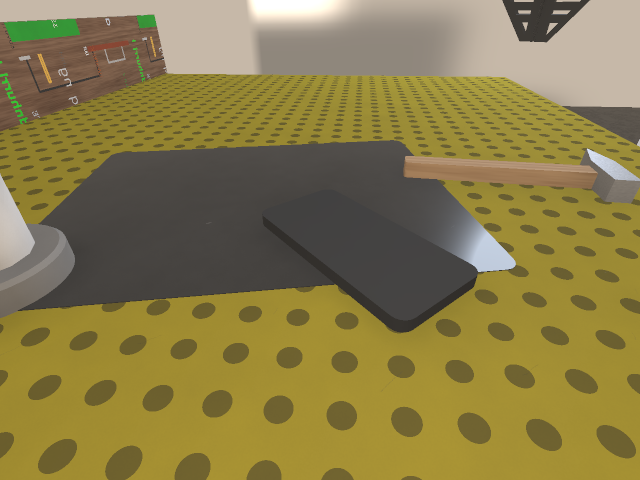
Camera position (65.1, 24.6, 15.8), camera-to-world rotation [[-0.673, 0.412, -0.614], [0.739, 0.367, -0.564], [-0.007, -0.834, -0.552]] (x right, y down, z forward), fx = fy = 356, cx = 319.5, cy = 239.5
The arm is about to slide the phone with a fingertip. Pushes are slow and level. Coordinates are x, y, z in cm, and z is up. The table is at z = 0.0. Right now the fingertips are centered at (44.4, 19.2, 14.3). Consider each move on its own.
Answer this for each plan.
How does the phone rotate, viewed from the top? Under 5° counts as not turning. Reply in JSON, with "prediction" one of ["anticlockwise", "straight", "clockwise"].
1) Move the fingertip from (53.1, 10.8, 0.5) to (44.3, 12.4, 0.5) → {"prediction": "anticlockwise"}
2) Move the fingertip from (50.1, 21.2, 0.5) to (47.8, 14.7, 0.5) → {"prediction": "straight"}
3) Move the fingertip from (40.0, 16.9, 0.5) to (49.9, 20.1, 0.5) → {"prediction": "clockwise"}
